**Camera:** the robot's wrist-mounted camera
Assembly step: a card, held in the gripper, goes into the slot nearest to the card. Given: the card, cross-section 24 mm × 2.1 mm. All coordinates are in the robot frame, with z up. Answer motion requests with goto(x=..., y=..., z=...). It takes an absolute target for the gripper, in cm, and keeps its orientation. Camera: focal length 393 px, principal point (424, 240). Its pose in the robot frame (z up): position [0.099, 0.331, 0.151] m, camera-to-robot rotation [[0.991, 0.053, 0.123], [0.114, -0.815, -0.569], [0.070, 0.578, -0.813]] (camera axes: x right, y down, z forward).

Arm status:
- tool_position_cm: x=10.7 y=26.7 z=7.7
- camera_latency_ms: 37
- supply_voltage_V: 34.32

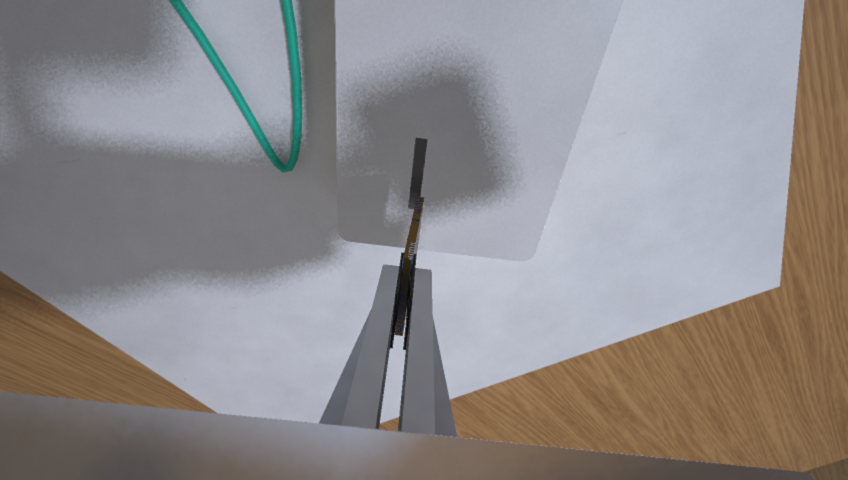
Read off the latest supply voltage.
34.32 V
